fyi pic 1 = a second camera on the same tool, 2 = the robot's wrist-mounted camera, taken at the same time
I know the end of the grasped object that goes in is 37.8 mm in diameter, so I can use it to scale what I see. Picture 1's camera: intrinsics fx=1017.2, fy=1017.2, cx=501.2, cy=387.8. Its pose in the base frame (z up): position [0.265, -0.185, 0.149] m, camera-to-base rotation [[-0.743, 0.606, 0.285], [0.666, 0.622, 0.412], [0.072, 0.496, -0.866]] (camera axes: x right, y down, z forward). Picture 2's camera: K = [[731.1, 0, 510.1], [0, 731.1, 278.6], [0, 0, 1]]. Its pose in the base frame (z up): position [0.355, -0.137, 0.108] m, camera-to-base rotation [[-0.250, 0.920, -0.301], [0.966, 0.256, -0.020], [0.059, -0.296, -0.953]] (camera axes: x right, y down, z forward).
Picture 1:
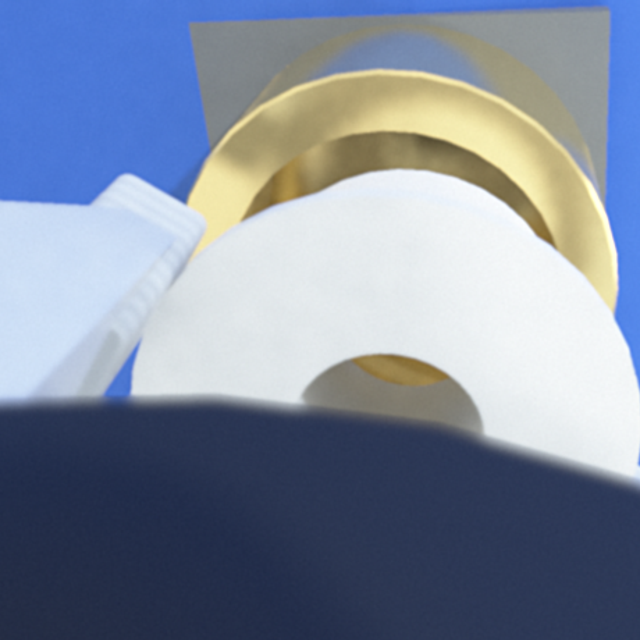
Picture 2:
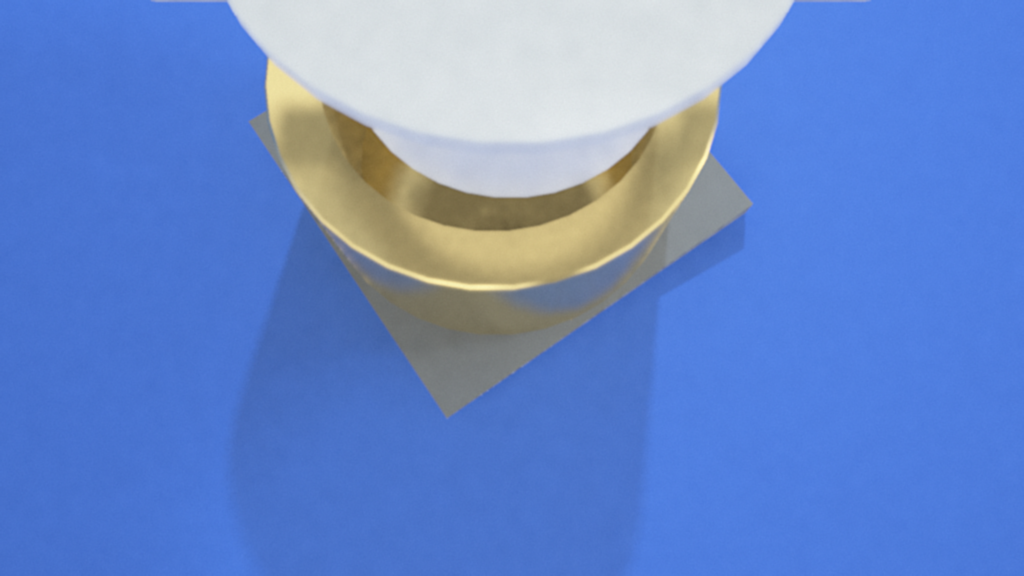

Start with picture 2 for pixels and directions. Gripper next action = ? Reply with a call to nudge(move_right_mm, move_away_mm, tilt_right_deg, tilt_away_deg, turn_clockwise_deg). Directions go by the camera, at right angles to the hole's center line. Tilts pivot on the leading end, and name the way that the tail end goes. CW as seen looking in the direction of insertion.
nudge(-2.1, -0.1, 0, 0, 0)
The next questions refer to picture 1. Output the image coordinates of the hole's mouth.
[397, 295]
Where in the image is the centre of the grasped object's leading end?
[409, 317]
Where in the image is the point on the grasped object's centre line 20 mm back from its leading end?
[395, 399]
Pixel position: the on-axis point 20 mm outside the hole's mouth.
[381, 371]
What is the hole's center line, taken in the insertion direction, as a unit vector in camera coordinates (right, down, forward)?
[0.00, -0.50, 0.87]
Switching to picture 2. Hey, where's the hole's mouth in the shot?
[493, 67]
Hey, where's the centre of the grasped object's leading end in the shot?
[510, 46]
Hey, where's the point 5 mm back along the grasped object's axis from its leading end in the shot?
[510, 20]
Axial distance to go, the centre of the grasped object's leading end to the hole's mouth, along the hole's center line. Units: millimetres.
4.3 mm
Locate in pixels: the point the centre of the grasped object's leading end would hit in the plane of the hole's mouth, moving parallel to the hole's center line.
[510, 65]
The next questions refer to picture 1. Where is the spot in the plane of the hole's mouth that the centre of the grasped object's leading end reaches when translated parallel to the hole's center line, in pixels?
[412, 303]
